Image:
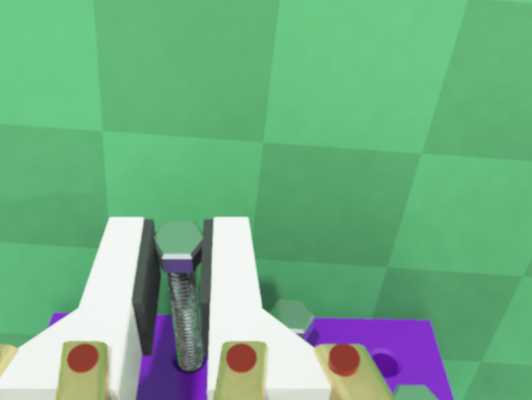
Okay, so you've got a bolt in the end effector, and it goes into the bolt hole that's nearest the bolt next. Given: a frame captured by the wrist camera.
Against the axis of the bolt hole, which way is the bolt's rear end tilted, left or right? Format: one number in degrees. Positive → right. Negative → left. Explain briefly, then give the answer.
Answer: Leading end at (190, 360)
30 mm back along its center line: (182, 281)
If it were straight, that would be at (185, 268)
The difference has a component of 3.3 px left
At about 4.93 px/mm, that's 3.3 / 4.93 = 0.7 mm
Its rear end leans asin(0.7 / 30) = 1° that way, so its leading end points right
=> -1
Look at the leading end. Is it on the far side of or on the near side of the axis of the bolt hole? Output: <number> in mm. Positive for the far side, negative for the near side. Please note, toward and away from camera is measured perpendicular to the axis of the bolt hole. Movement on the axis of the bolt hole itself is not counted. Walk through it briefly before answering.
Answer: Leading end at (190, 360), bolt hole at (189, 358)
Gap along the axis ≈ 0.5 mm
Pushed straight in, it lands at (190, 361)
Its miss has a component of 2.9 px to the near side
Scale that way ≈ 3.54 px/mm
Offset = 2.9 / 3.54 = 0.8 mm
=> -0.8
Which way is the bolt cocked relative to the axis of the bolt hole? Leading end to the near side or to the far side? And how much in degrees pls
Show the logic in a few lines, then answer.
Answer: If it were straight, the bolt would be seen about 37° from end-on
It's seen about 30° from end-on
Its rear end leans 37 - 30 = 7° to the near side, so its leading end points to the far side
=> 7 deg to the far side
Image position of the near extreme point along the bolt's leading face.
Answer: (191, 371)
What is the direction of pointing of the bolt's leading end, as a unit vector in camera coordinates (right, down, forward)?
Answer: [0.00, 0.74, 0.68]
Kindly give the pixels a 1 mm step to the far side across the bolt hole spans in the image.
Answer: 3.5
